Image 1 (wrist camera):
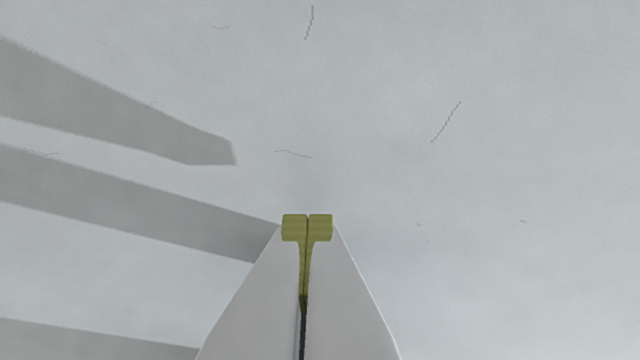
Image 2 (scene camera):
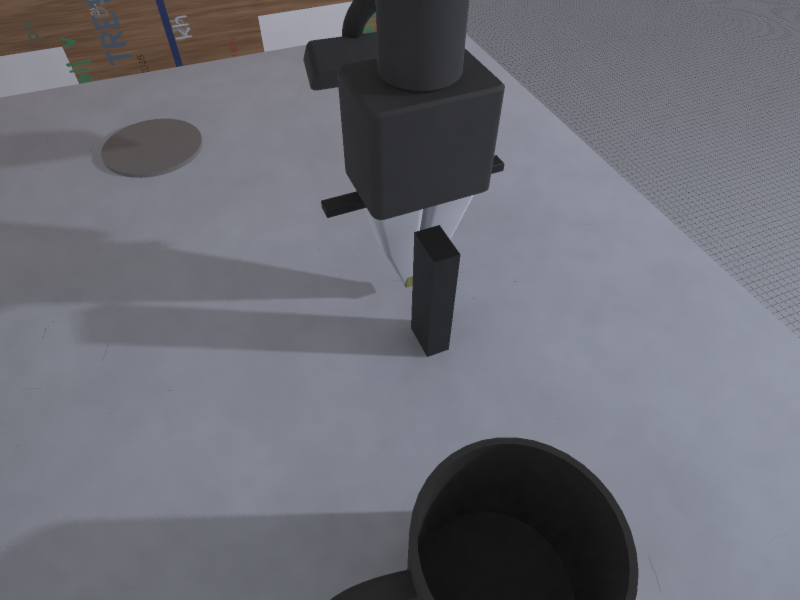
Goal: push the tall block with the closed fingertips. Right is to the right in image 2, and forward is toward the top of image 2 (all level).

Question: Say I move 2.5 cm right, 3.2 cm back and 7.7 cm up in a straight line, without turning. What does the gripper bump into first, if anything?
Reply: The tall block
